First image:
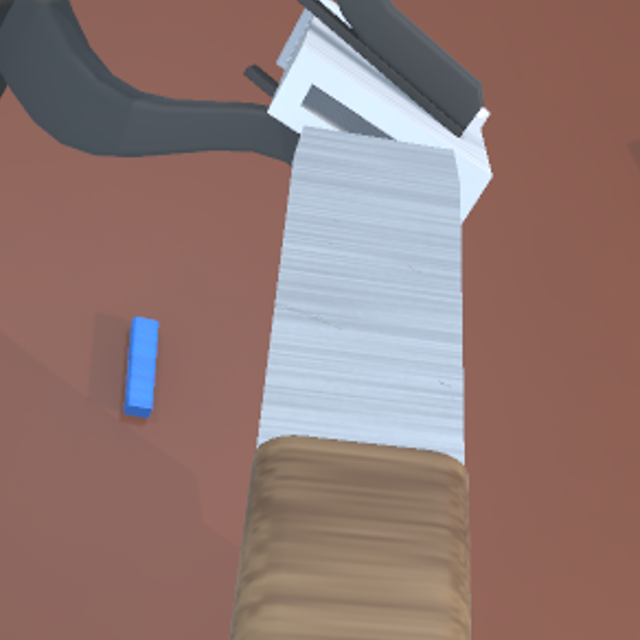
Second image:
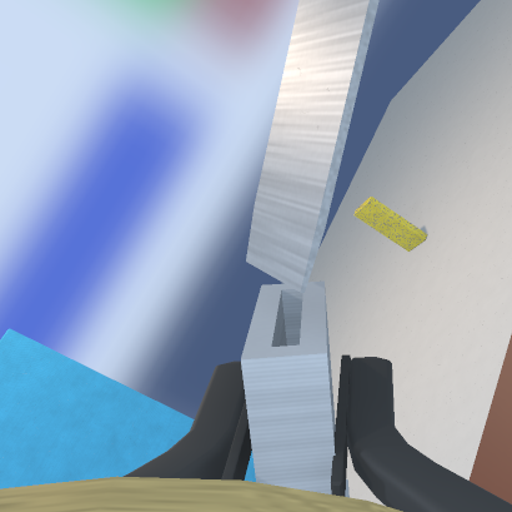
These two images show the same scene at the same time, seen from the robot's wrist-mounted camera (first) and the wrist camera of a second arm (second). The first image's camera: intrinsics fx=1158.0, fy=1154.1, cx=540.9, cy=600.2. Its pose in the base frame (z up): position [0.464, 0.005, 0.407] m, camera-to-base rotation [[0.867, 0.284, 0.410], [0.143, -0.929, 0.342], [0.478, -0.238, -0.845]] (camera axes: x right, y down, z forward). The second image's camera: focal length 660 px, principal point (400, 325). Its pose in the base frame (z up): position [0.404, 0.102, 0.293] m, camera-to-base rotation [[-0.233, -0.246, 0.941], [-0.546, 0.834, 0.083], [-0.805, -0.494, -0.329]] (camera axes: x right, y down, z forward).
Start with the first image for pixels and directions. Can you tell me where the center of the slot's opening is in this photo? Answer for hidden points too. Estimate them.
(382, 145)

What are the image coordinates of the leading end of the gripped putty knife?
(379, 139)

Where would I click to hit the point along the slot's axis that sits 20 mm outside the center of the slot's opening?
(380, 184)

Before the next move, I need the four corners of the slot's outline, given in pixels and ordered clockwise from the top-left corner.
(312, 83), (460, 183), (448, 202), (300, 105)

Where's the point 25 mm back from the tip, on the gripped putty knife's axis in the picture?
(373, 259)

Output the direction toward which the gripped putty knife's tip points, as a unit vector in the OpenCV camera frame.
[-0.05, -0.81, 0.58]

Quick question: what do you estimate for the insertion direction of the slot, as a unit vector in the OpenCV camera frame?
[-0.10, -0.57, 0.82]

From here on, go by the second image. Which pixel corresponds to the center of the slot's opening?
(289, 314)

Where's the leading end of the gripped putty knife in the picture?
(272, 275)

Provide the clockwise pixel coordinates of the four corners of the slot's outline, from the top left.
(281, 289), (303, 288), (299, 344), (271, 347)

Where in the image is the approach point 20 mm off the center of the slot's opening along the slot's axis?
(274, 163)

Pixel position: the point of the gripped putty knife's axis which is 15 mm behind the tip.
(298, 162)

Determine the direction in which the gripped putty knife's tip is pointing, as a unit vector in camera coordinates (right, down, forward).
[-0.25, 0.96, 0.15]

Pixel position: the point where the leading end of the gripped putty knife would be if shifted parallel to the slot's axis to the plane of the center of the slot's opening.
(276, 318)

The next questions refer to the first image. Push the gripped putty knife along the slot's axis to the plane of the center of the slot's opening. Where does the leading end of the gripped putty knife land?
(380, 129)

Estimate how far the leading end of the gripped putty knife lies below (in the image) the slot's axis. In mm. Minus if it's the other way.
-2

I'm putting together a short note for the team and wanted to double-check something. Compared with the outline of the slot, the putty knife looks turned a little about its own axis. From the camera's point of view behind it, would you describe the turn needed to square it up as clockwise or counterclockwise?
Clockwise

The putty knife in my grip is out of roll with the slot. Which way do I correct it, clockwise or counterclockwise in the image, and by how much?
Clockwise, by 24.1°.

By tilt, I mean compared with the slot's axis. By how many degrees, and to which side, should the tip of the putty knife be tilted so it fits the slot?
2.6° to the left

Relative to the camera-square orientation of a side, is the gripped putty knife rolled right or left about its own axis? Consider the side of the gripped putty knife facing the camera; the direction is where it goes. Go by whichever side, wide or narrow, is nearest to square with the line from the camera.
Right

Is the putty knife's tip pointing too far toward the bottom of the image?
No

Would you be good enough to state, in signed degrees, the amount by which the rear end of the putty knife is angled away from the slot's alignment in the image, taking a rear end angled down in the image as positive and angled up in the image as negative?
+19.6°
